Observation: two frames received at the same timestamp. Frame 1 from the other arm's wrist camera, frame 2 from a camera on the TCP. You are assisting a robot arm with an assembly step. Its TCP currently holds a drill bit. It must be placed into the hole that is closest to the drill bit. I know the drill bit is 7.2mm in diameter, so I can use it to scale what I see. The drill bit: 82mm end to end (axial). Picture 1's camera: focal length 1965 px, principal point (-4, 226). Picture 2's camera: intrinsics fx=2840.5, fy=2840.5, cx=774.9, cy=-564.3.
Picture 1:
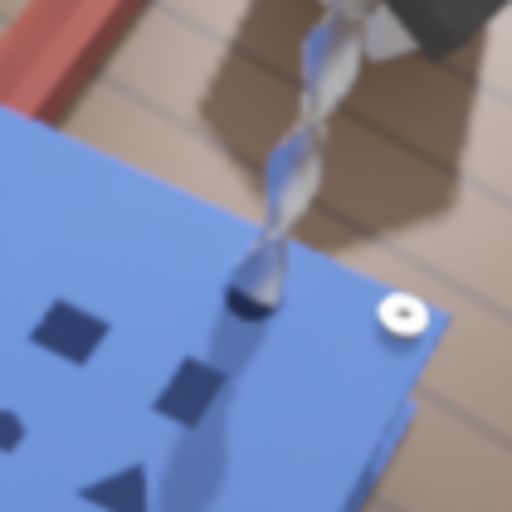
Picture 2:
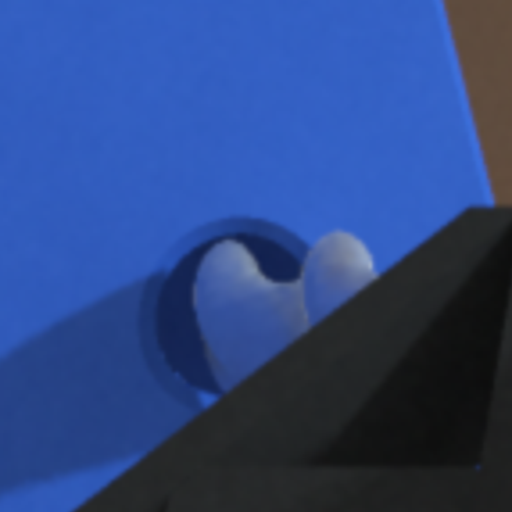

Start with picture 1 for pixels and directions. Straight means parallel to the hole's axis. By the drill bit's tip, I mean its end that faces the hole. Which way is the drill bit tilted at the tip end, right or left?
Left
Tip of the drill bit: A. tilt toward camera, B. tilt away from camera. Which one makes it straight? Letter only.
B
